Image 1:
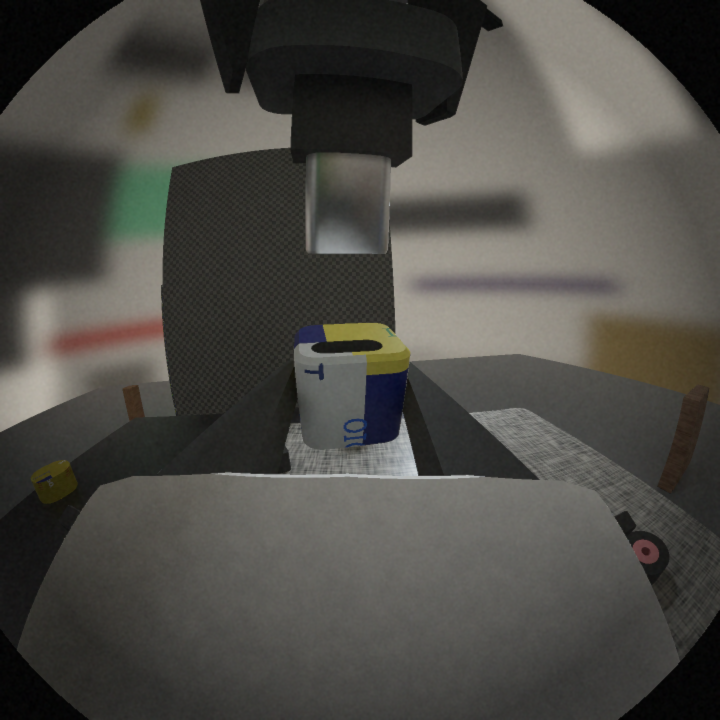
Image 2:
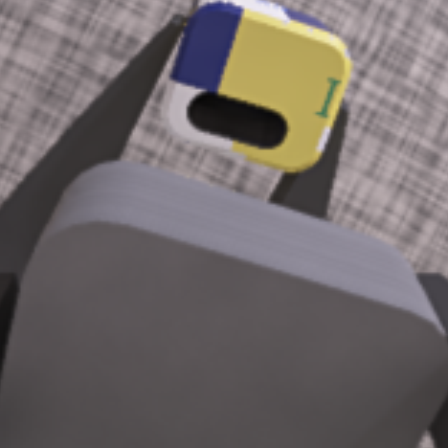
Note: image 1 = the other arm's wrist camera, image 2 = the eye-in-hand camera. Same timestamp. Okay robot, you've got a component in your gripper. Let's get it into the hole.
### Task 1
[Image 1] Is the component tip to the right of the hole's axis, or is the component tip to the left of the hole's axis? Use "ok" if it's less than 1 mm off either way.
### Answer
ok

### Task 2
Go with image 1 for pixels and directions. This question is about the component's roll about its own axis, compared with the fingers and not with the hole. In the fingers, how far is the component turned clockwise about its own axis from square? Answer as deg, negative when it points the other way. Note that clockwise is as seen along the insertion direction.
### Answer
18.3

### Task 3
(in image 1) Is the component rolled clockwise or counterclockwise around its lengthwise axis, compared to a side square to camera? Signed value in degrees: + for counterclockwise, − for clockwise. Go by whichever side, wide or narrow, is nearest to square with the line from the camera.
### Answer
7.6

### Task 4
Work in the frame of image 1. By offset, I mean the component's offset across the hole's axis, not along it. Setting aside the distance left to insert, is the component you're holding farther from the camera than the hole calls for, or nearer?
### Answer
Nearer

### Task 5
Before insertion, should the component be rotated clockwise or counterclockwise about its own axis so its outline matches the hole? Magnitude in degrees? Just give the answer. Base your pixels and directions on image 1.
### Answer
Counterclockwise, 1.8°

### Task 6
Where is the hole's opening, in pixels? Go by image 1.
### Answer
(347, 346)

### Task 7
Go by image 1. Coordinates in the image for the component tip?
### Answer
(347, 252)

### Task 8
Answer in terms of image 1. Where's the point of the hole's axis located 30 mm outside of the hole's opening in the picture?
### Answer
(348, 245)

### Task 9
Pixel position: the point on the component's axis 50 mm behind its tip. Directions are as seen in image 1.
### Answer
(351, 73)

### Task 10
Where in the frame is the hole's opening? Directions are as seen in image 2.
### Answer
(237, 120)

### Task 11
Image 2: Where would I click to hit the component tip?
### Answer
(216, 203)

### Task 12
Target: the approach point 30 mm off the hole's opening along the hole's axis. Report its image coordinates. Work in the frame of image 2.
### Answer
(241, 163)

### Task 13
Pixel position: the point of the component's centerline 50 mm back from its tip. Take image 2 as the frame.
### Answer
(216, 347)

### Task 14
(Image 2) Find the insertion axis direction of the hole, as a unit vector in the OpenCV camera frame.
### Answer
[-0.04, -0.47, 0.88]

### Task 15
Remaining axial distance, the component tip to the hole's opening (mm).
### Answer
28.7 mm

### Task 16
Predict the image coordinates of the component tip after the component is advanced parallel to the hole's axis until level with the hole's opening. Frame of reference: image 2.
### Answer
(216, 157)

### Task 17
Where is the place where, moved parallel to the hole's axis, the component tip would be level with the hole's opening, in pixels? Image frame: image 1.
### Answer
(345, 359)
